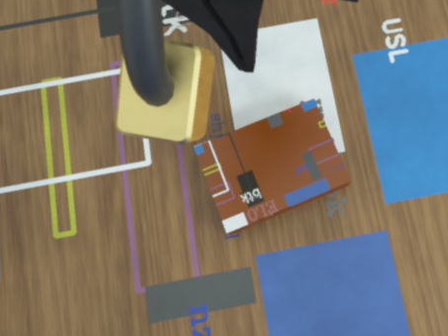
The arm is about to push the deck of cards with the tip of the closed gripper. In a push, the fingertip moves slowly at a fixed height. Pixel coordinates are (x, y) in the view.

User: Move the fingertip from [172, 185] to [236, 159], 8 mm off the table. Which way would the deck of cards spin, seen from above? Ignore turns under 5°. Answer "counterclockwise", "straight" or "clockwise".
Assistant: clockwise

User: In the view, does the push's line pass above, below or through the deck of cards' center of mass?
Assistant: Above it

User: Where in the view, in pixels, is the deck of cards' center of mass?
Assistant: [272, 166]

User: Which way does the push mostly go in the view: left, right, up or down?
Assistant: right
